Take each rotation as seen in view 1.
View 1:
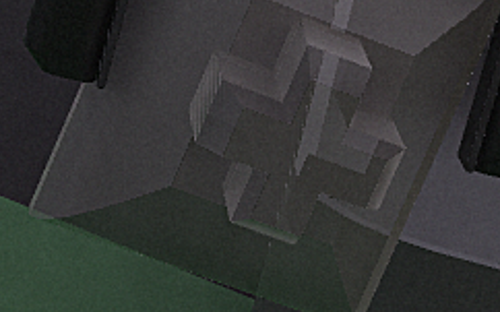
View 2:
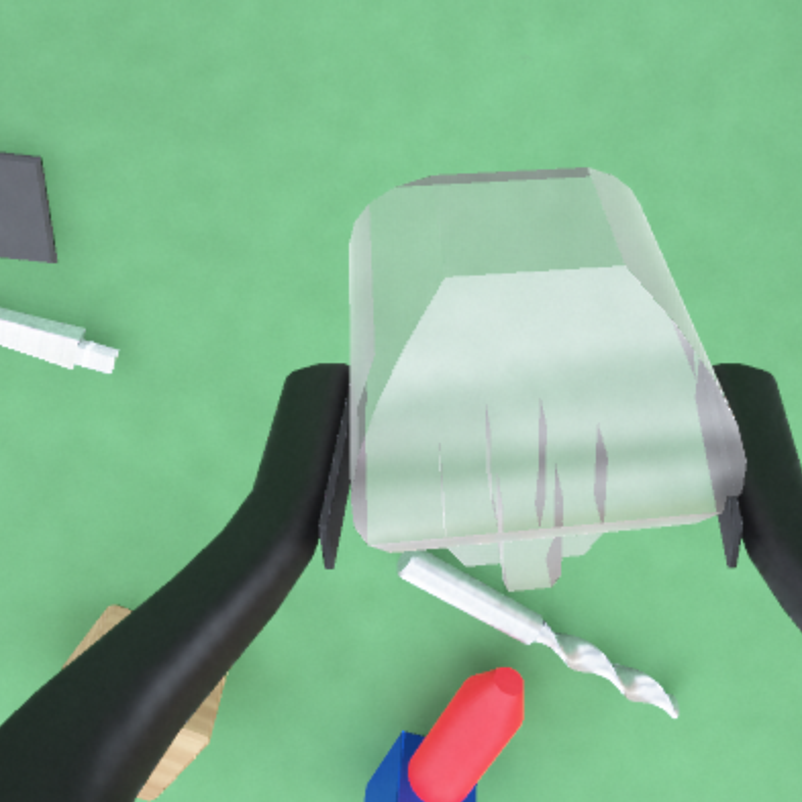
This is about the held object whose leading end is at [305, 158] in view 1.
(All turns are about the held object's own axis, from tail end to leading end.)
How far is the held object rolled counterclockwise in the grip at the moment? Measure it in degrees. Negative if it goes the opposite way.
-8
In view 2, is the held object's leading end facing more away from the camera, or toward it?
away
